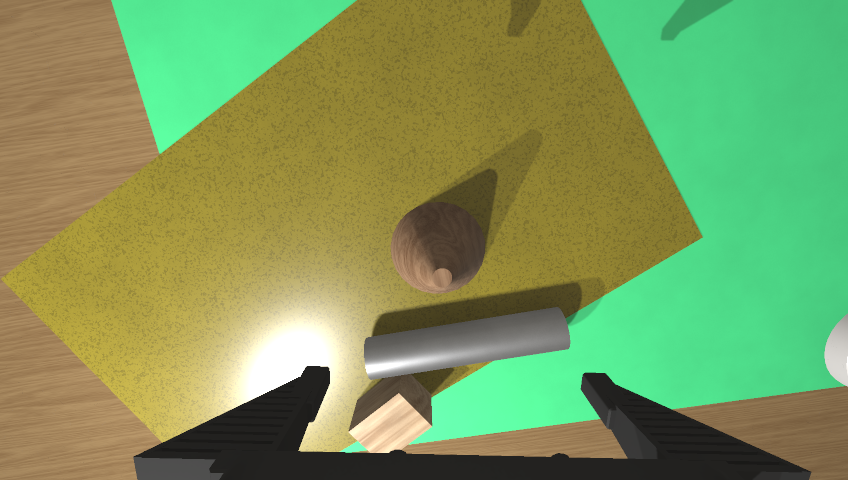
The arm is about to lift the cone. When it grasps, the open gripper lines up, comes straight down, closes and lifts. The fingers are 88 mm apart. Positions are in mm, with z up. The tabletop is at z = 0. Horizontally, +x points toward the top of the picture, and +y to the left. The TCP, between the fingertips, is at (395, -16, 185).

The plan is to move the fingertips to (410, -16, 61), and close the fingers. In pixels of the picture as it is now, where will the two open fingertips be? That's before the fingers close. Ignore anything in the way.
(375, 247) and (504, 251)

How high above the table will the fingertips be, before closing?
61 mm

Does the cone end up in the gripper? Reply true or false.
false
